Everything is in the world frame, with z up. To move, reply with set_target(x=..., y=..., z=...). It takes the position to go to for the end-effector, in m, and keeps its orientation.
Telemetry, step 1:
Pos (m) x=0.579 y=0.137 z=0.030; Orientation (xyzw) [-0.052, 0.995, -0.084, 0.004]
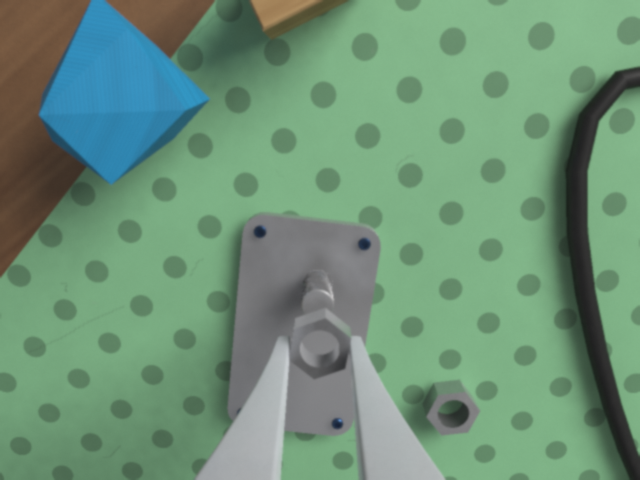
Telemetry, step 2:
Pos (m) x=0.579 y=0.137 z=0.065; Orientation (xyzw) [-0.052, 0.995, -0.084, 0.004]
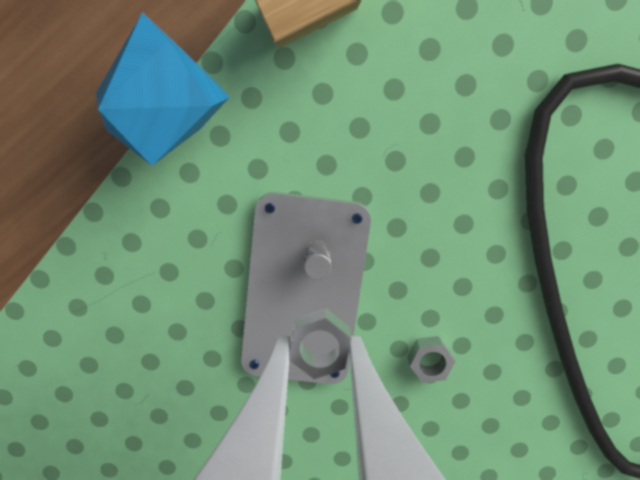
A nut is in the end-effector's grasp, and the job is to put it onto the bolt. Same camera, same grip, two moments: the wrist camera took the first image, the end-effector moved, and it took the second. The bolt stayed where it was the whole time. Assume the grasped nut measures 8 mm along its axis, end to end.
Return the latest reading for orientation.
[-0.052, 0.995, -0.084, 0.004]

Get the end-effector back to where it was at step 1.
set_target(x=0.579, y=0.137, z=0.030)
